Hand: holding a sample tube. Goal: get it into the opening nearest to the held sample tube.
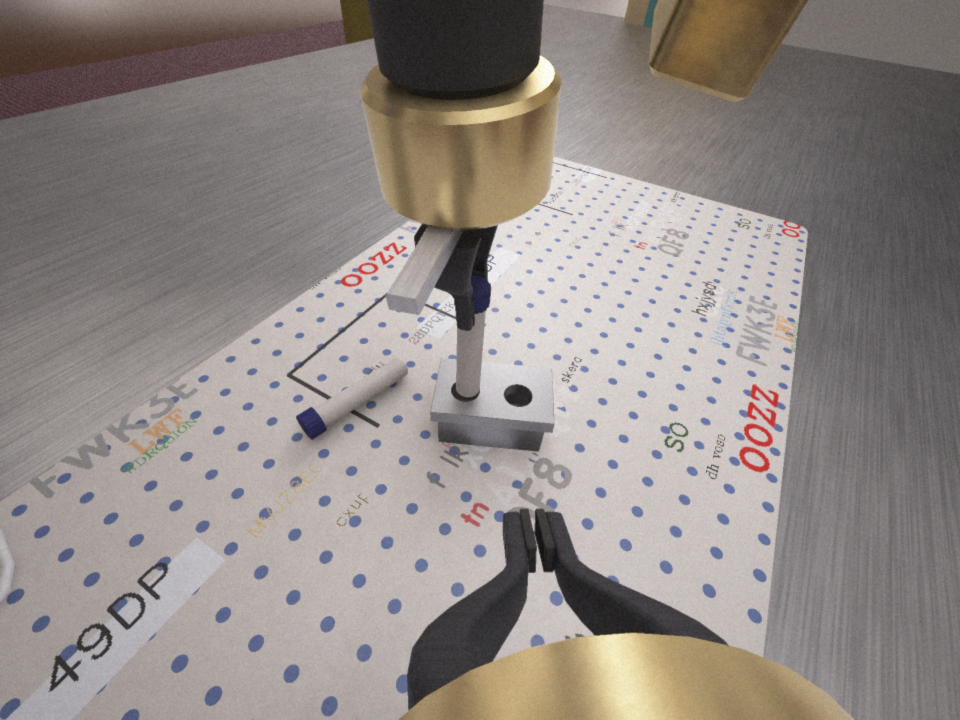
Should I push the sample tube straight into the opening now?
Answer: No. Shift the sample tube 1.2 mm to the left. Then guide it straight in.
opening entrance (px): [465, 390]
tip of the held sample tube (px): [467, 388]
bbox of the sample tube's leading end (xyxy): [457, 380, 478, 397]
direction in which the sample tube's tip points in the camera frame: [-0.05, 0.69, 0.72]
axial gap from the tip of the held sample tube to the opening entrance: 1.4 mm
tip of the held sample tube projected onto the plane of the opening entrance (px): [467, 390]
